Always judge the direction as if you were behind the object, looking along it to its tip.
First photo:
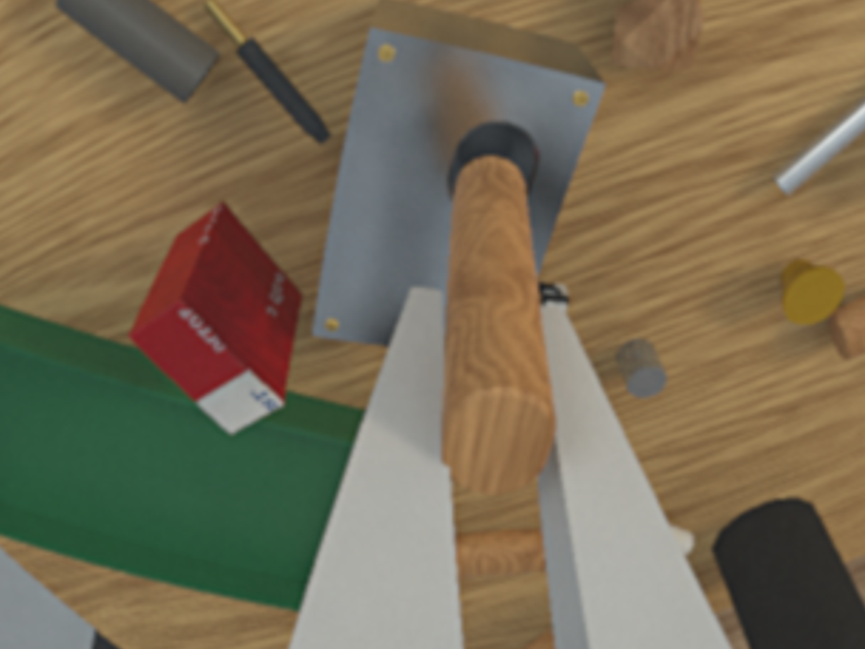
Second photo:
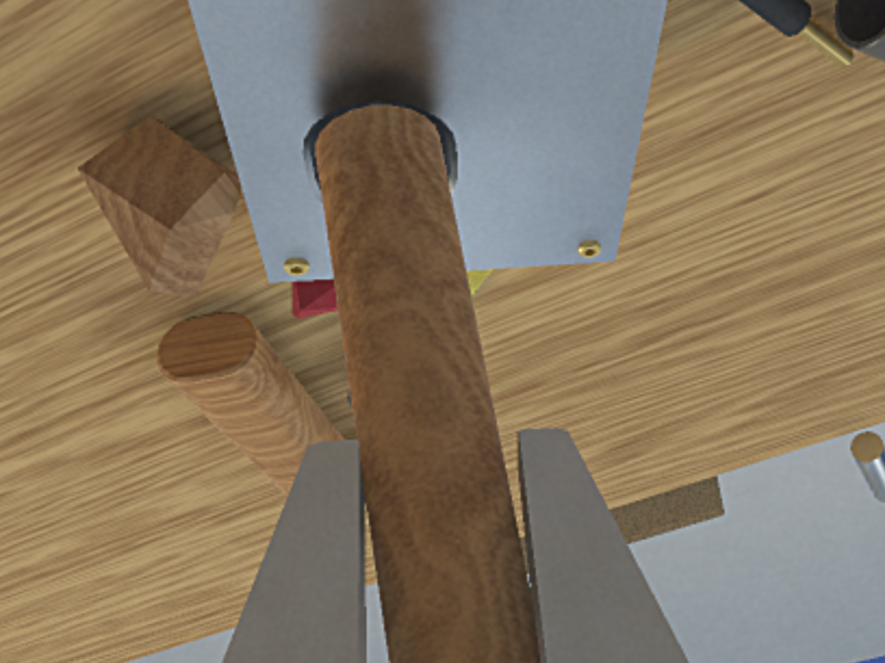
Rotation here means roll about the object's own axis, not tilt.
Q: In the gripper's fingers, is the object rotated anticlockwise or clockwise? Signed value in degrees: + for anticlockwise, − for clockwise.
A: 4
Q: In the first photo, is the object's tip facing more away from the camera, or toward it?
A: away
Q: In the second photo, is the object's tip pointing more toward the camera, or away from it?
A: away
